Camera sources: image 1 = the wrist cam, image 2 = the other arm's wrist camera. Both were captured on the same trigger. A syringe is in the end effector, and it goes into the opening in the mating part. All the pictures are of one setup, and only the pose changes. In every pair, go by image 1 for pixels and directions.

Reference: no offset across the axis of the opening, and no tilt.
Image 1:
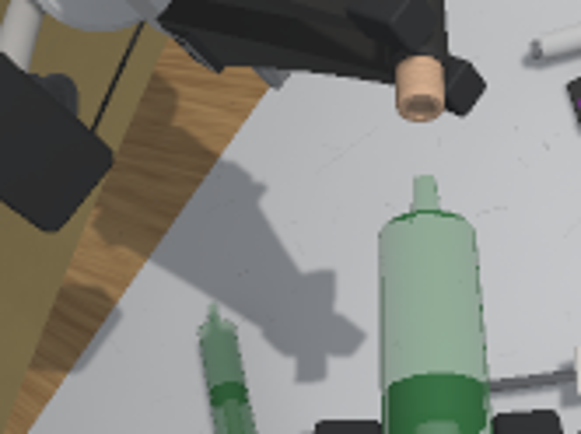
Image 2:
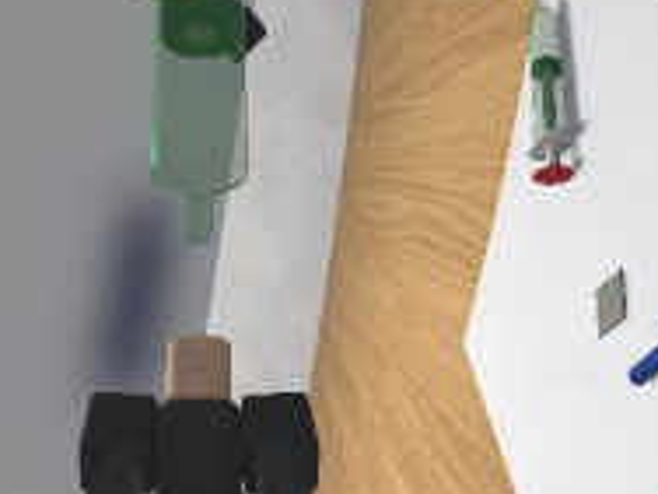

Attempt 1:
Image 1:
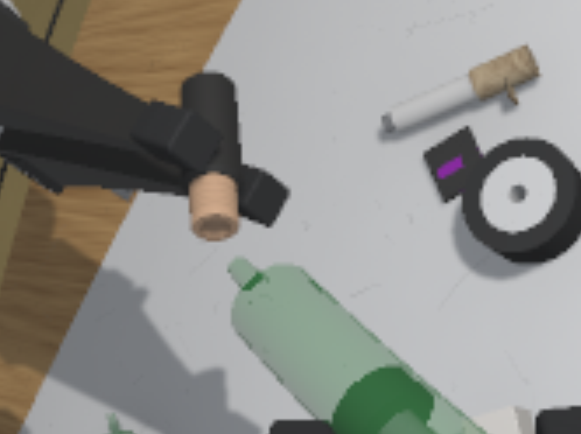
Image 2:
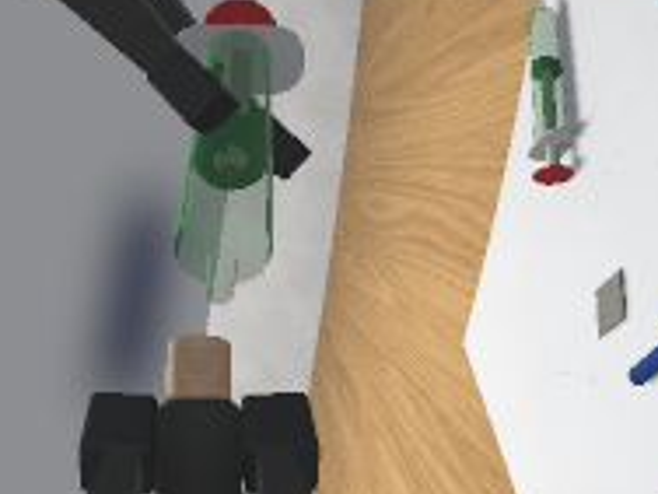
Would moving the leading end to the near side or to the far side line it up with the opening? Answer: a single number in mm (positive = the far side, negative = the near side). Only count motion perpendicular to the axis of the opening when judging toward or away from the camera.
-1.2
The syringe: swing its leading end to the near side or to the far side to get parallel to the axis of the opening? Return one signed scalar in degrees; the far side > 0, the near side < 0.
-16
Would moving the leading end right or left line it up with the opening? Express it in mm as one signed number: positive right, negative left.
-3.4
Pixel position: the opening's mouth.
[215, 228]
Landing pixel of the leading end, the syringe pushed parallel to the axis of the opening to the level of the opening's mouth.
[234, 230]

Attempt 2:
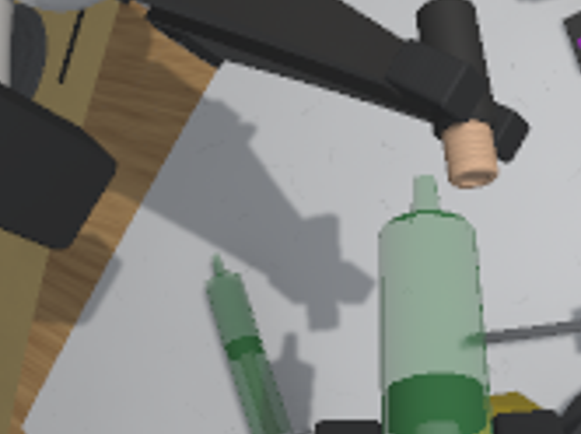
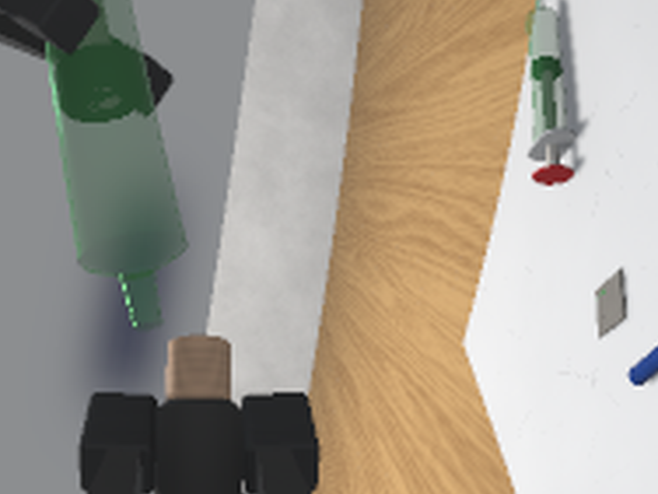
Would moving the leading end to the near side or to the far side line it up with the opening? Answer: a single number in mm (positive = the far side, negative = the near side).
4.1
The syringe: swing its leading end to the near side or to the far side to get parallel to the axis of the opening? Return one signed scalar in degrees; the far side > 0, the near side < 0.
-12
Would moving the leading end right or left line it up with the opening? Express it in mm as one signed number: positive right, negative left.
8.6
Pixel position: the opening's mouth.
[474, 179]
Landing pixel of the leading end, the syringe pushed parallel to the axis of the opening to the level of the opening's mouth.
[424, 177]

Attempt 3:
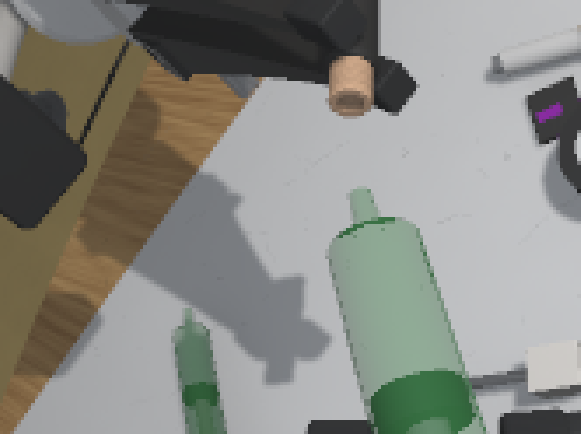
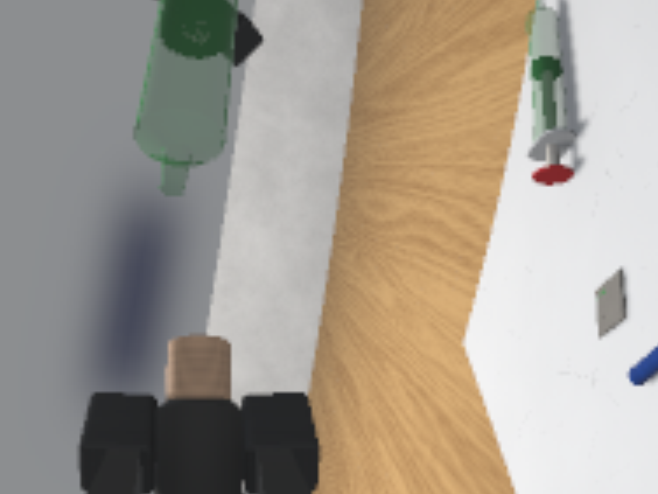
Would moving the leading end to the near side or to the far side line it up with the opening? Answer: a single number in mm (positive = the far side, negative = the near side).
6.6
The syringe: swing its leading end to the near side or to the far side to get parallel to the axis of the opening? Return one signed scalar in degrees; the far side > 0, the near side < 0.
-2
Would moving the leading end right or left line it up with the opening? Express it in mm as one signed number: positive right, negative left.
-2.2
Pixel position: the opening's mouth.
[350, 103]
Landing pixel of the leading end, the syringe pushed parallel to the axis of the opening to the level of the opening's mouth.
[361, 81]

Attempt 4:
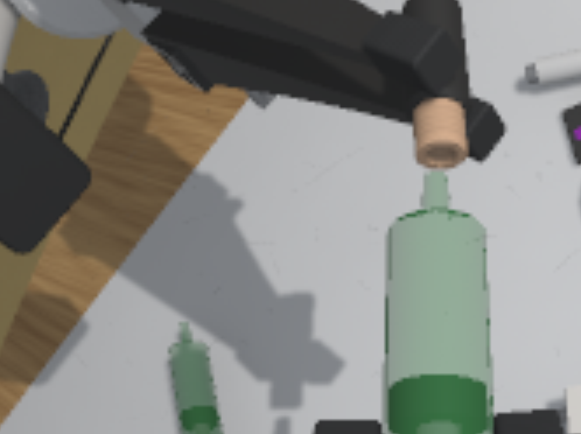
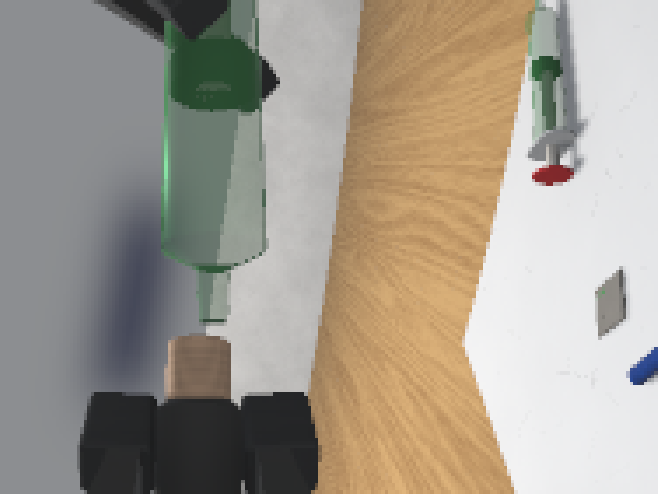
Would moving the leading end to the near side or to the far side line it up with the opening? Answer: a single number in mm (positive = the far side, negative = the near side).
-2.8
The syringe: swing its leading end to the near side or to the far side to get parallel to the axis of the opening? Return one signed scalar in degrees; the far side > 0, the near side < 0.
1
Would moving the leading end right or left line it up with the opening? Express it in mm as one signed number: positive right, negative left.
1.2
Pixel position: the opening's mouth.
[441, 156]
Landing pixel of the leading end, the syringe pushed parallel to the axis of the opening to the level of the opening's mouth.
[434, 165]

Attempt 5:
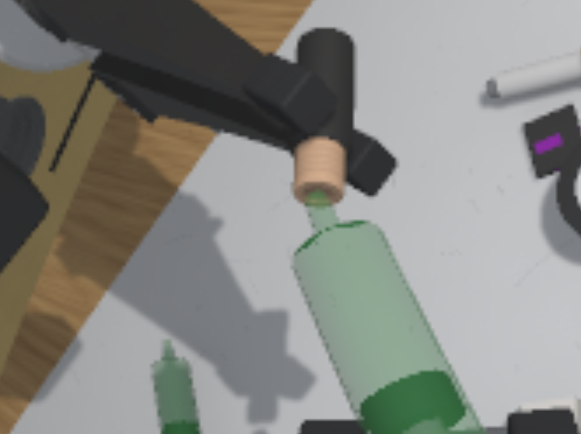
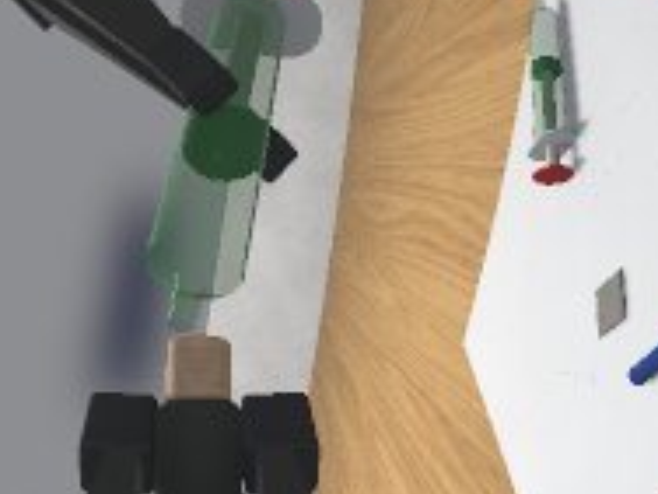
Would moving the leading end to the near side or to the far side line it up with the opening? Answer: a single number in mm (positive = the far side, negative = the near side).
3.0
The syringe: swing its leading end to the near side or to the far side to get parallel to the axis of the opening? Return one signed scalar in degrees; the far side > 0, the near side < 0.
-3
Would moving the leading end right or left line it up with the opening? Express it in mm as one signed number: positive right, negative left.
0.5
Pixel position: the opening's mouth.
[318, 194]
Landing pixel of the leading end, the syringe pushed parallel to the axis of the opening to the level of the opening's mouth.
[315, 185]
